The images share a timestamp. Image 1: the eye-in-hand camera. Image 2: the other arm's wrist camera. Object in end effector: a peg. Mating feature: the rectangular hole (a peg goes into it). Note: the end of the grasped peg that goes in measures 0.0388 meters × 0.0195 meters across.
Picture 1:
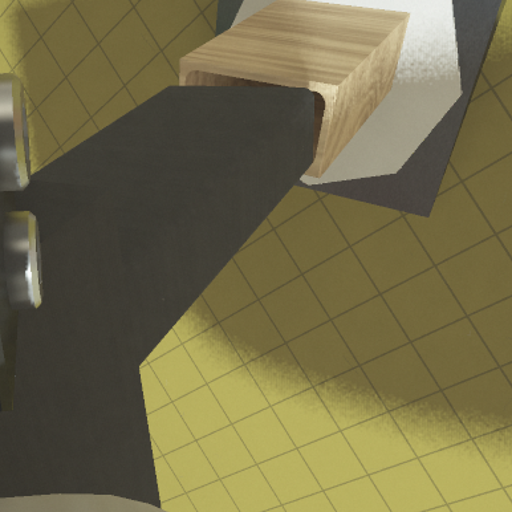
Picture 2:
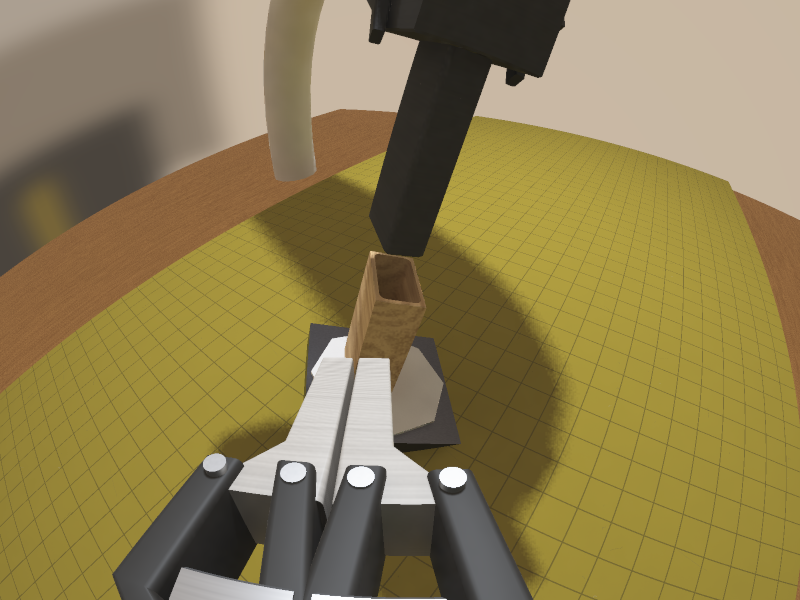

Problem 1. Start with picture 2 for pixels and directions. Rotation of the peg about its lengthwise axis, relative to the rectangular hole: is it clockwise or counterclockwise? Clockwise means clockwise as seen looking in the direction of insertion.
Counterclockwise

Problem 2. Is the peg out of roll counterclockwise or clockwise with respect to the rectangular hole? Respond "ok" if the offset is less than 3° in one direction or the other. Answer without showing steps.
Counterclockwise

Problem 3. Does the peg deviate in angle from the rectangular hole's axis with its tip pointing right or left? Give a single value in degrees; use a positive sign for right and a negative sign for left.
0.0

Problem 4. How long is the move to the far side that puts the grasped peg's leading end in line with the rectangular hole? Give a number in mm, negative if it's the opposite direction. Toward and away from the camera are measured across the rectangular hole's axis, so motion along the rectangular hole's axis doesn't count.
-2.9

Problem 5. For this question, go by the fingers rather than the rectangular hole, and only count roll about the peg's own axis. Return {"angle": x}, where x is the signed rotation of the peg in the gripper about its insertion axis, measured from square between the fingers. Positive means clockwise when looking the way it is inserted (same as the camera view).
{"angle": -8.8}

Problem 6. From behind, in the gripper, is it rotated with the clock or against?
against

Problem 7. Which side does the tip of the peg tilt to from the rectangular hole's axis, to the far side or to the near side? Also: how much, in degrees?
0.0°
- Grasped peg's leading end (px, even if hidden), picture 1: (237, 125)
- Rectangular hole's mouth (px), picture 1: (248, 118)
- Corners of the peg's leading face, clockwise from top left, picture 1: (169, 88), (311, 91), (309, 163), (175, 153)
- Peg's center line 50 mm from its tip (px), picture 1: (135, 212)
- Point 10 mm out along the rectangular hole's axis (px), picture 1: (234, 131)
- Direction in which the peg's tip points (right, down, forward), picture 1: [0.53, -0.55, 0.65]
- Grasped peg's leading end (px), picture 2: (393, 235)
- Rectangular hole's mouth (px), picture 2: (396, 276)
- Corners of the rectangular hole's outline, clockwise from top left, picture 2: (374, 253), (410, 259), (421, 304), (379, 298)
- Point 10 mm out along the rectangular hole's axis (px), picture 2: (401, 260)
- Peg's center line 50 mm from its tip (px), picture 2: (423, 140)
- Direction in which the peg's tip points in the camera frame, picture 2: [-0.27, 0.77, 0.58]
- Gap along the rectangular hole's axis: 20.6 mm
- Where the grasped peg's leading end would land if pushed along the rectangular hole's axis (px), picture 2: (383, 269)
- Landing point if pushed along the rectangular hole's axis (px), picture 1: (268, 98)
